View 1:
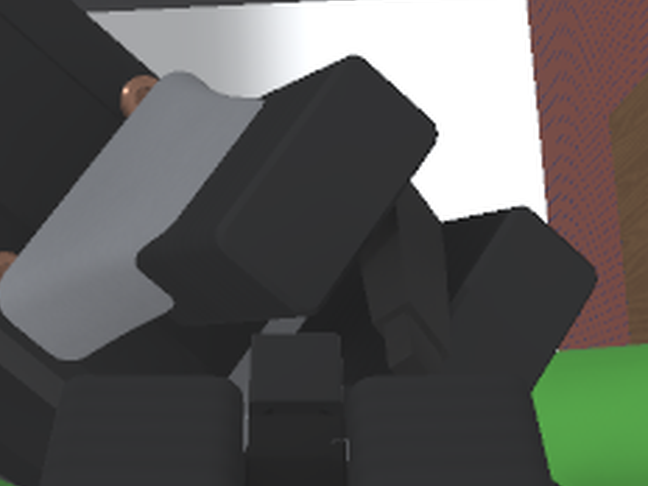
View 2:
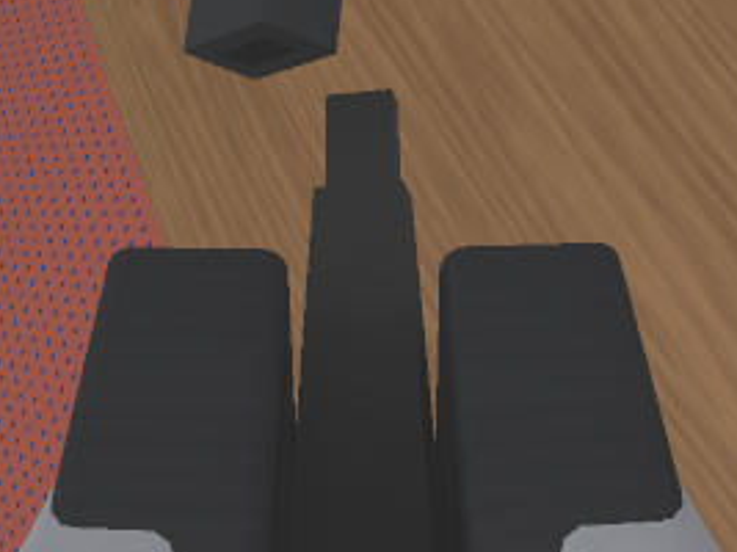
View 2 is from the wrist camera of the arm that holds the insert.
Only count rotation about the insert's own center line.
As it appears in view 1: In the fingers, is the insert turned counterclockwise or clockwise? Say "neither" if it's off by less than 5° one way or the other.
clockwise
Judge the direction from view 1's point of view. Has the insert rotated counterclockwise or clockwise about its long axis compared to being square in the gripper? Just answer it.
clockwise
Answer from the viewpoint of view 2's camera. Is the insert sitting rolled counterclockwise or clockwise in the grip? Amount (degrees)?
11.7° counterclockwise
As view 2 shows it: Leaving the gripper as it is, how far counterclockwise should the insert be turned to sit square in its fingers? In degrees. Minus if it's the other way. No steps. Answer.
-11.7
